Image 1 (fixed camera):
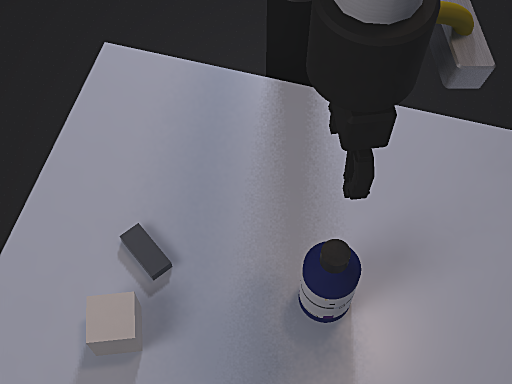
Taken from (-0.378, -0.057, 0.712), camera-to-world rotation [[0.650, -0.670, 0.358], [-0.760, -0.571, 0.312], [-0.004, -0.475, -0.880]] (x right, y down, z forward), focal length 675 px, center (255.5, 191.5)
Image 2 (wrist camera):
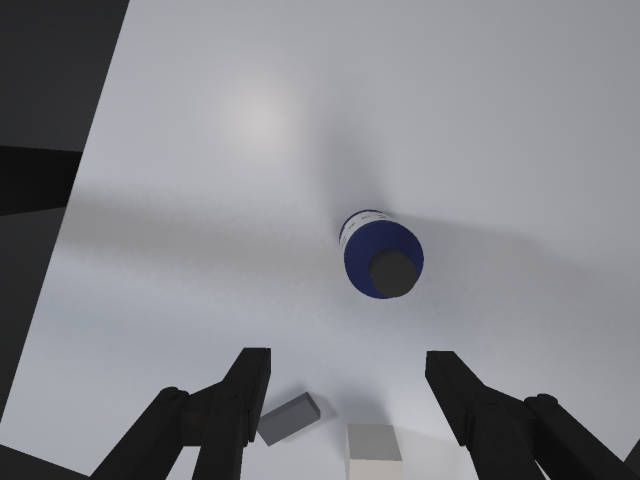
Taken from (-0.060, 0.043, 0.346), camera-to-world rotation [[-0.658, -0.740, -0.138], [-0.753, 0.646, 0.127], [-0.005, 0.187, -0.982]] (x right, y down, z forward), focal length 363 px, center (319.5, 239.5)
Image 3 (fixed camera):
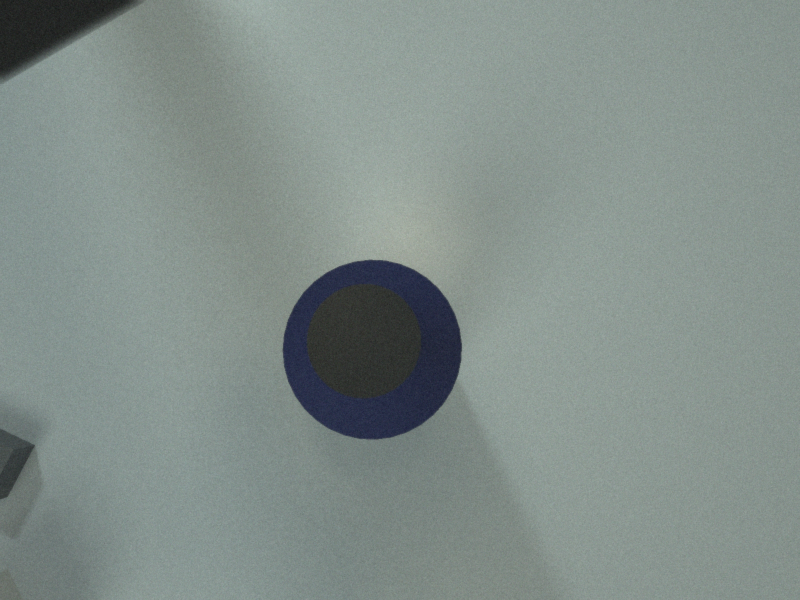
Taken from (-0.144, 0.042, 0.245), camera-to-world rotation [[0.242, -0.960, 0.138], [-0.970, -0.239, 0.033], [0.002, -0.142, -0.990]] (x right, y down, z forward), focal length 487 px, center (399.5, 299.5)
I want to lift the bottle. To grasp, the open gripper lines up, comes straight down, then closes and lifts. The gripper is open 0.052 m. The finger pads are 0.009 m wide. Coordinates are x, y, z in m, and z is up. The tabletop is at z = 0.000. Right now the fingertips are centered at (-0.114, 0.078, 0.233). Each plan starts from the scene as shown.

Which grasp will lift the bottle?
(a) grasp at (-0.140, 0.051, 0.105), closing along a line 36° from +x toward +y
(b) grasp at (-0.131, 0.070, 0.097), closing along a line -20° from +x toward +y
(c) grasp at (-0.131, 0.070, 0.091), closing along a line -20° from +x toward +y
(a)

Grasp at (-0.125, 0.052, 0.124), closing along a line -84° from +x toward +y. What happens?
A finger catches its edge, and pushes it aside.

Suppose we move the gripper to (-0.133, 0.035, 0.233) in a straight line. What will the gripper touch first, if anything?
Nothing

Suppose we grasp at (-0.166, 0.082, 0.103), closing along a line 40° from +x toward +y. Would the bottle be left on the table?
Yes

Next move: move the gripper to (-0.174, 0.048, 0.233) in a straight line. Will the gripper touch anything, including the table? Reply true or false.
false

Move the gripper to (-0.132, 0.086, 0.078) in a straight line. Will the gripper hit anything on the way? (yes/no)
yes

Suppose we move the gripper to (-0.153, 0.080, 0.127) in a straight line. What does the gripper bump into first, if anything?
Nothing

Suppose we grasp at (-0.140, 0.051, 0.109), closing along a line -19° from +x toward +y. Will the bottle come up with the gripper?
Yes

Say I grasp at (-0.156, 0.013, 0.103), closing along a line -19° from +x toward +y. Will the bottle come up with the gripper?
No.
